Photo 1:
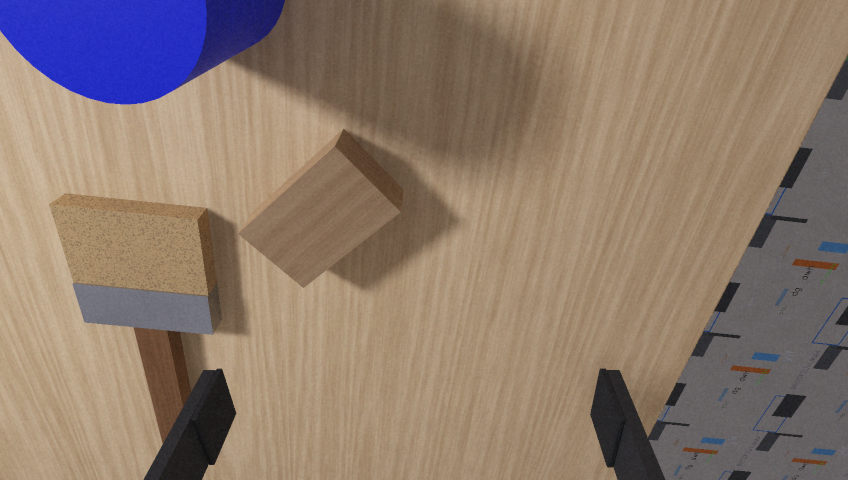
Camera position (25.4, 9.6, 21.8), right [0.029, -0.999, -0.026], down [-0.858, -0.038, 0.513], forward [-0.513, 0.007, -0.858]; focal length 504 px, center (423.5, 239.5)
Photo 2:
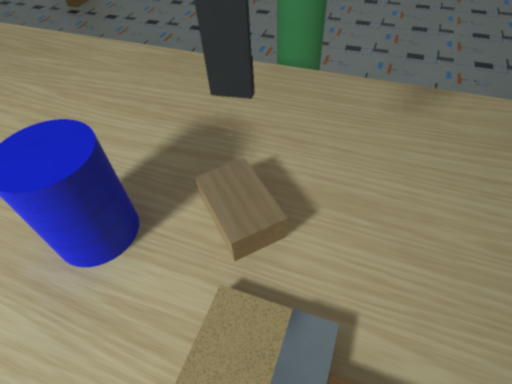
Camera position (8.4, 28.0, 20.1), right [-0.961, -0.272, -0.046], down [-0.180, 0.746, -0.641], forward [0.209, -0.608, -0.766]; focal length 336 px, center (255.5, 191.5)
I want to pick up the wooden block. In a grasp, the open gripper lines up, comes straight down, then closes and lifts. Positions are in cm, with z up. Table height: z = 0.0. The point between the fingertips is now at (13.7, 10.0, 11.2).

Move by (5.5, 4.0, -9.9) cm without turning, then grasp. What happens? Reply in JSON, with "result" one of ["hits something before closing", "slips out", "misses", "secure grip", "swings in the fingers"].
{"result": "misses"}

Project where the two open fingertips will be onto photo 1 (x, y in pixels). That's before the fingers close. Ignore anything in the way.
(196, 111) and (458, 106)
